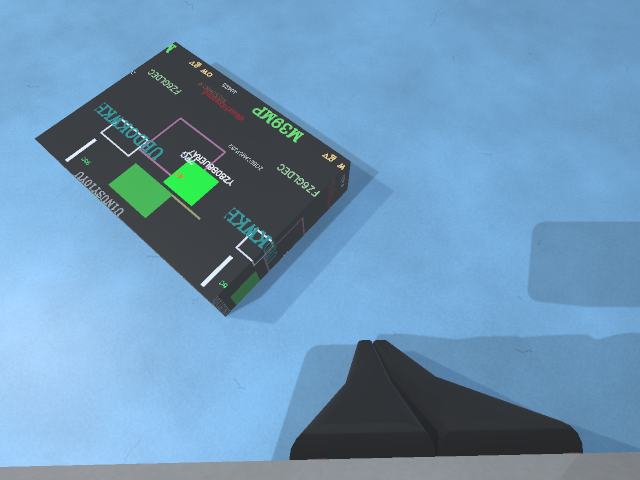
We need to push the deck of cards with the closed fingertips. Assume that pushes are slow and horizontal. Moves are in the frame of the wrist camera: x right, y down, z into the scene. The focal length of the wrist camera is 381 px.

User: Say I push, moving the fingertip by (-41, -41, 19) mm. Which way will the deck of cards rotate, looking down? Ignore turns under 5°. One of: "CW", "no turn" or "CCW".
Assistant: no turn

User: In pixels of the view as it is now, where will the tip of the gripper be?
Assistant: (253, 227)
